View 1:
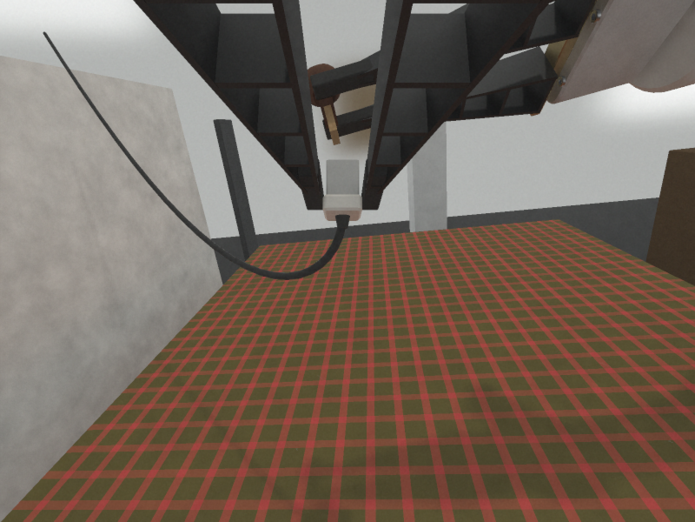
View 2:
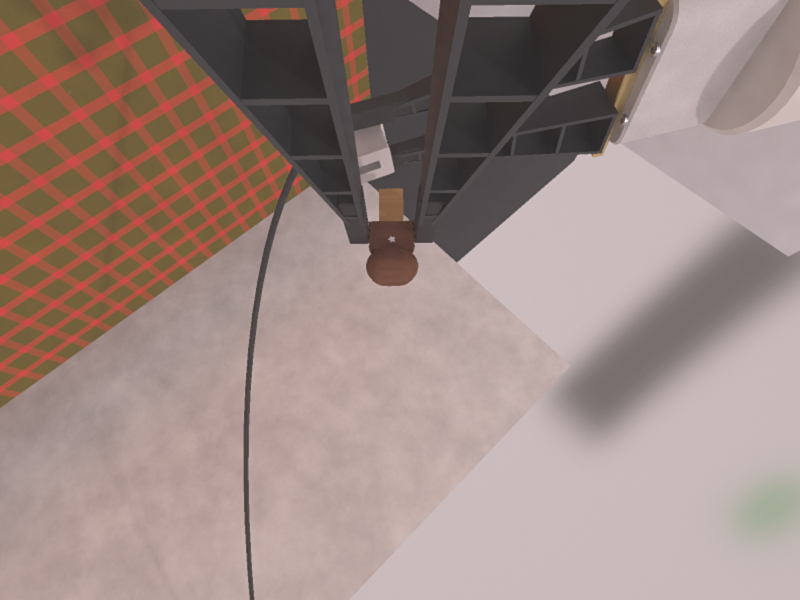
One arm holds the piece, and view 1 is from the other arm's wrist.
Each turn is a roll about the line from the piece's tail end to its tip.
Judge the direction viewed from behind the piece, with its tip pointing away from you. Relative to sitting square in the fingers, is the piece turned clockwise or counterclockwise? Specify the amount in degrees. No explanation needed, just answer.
0°
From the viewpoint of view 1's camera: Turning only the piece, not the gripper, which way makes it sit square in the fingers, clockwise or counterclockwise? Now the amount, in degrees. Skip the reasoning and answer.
0°
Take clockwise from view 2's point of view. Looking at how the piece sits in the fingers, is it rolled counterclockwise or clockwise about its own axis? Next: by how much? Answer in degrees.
0°
